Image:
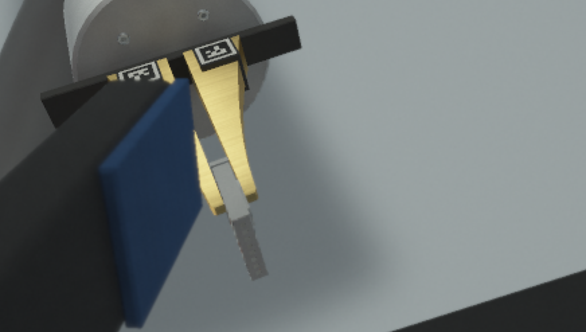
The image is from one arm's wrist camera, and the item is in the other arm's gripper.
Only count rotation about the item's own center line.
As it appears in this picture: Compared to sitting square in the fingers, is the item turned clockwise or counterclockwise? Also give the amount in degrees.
0 degrees
